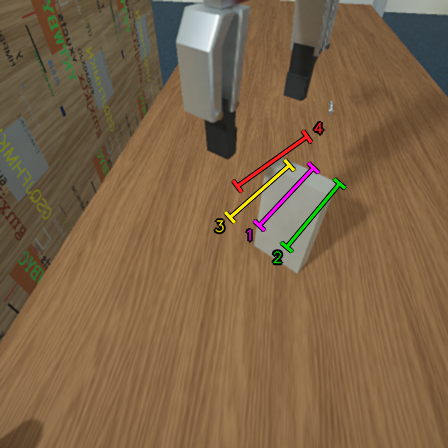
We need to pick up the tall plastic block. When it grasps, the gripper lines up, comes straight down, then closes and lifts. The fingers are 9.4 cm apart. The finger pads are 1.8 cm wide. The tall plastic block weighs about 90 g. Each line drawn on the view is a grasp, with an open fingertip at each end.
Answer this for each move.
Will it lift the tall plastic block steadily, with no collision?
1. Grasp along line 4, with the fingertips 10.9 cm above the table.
No.
